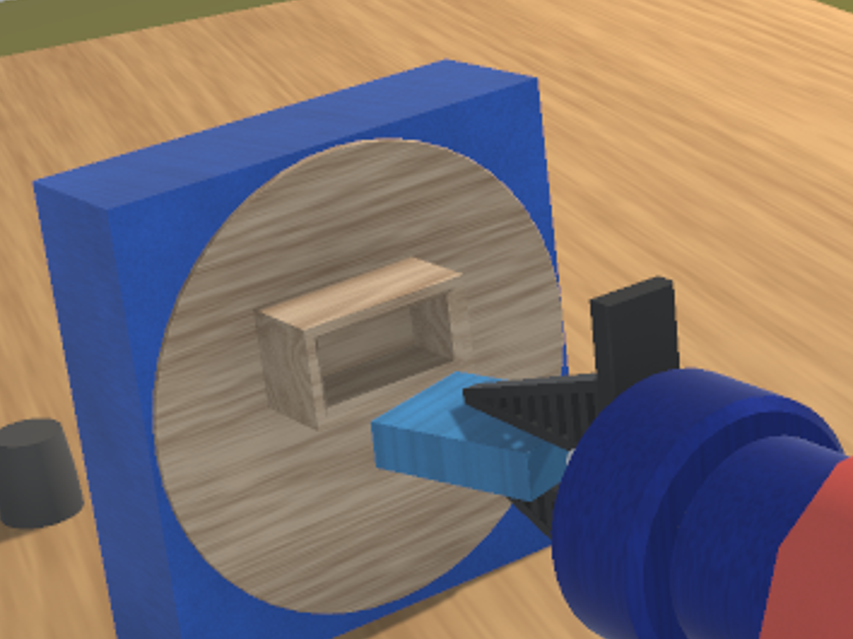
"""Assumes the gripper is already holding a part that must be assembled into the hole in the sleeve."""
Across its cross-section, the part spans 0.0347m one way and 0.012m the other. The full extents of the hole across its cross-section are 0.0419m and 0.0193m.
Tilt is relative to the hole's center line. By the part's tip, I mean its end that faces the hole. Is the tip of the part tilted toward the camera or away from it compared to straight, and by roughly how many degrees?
Toward the camera, 14.6°
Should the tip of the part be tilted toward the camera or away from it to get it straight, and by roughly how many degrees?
Away from the camera, 14.6°
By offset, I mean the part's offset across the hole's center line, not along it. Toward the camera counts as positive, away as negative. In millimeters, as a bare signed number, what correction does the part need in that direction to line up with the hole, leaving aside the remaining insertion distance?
-21
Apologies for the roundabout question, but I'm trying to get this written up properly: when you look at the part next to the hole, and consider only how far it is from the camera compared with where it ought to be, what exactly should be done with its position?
Move it farther from the camera
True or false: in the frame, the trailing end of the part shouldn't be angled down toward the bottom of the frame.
False
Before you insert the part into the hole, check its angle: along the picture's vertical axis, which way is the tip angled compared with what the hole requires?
Down
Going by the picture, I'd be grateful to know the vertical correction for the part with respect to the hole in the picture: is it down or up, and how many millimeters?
Up, 13 mm
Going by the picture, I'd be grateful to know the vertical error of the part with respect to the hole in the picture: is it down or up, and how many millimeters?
Down, 13 mm
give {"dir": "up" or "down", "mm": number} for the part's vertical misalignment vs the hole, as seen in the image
{"dir": "down", "mm": 13}
